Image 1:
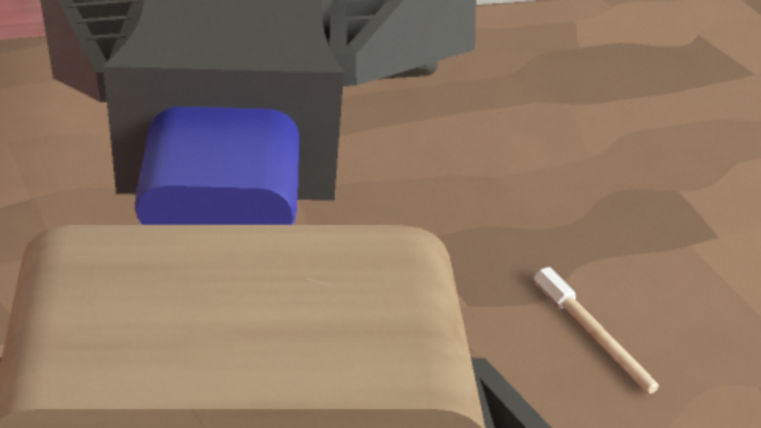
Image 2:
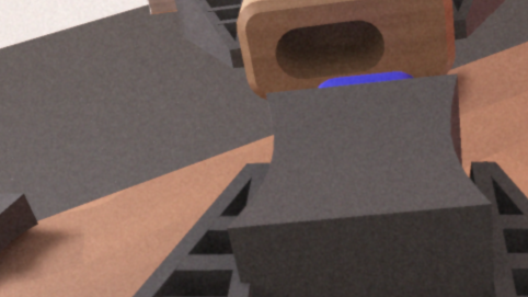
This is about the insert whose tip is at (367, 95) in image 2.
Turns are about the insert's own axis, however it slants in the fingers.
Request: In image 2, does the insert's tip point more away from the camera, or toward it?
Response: away
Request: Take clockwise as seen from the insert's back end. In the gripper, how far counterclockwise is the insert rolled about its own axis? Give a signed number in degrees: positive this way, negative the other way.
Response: +5.9
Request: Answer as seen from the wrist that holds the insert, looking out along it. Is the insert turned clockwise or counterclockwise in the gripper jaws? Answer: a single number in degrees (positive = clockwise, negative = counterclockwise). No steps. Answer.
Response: -5.9
